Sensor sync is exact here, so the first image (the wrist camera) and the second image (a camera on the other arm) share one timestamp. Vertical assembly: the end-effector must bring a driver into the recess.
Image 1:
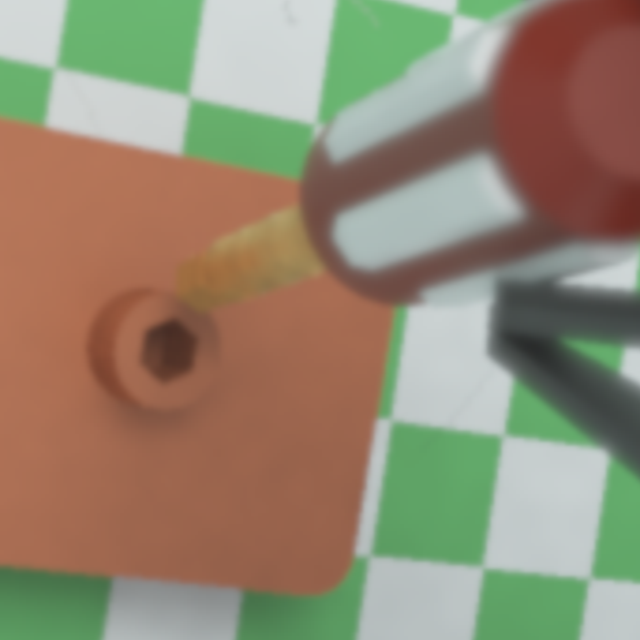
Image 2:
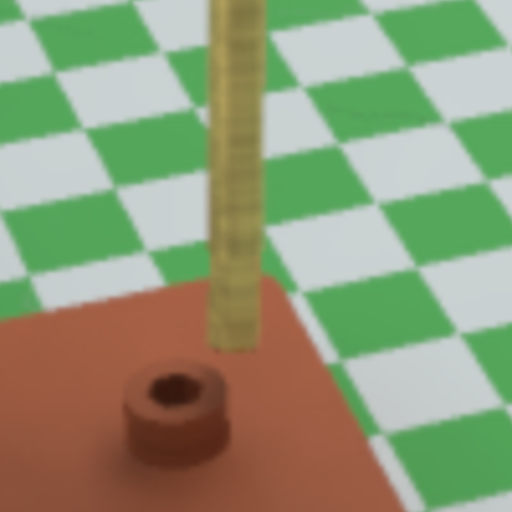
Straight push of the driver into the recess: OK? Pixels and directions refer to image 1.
No. Swing the driver's back end 7° toward the bottom of the picture and 13° further from the camera, pivoting on its tip. Roll it 4° clockwise, as seen from its back end. Move the driver 6.2 mm toward the bottom of the picture. Then slide it straight in.
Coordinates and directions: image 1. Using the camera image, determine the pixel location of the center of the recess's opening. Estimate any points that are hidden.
(168, 350)
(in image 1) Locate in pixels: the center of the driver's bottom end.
(201, 283)
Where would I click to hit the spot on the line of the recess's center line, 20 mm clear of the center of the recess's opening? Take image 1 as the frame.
(279, 369)
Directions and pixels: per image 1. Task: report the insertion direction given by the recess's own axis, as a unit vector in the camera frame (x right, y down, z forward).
[-0.56, -0.06, 0.83]
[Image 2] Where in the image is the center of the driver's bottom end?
(234, 345)
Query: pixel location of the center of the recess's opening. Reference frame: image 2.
(175, 390)
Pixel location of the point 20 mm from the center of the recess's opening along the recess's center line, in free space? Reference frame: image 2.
(162, 220)
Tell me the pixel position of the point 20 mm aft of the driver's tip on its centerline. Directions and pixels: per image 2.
(235, 150)
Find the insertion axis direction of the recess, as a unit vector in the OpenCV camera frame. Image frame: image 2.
[-0.02, 0.80, 0.61]
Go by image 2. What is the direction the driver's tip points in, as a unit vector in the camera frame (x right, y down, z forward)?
[-0.05, 0.92, 0.38]
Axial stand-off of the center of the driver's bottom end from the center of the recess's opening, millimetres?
3.9 mm
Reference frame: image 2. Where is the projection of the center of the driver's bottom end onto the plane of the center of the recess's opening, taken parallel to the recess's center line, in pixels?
(236, 377)
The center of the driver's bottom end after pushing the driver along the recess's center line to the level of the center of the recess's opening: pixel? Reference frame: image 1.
(181, 280)
